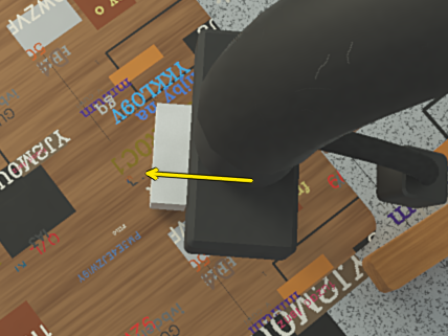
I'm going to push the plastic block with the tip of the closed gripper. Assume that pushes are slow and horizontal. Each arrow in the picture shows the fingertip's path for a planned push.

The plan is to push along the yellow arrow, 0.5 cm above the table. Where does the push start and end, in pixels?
From (251, 180) to (147, 173)

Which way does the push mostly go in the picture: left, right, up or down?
left

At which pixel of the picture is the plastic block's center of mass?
(170, 157)

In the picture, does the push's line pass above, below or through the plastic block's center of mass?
Below it

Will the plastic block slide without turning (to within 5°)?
No.
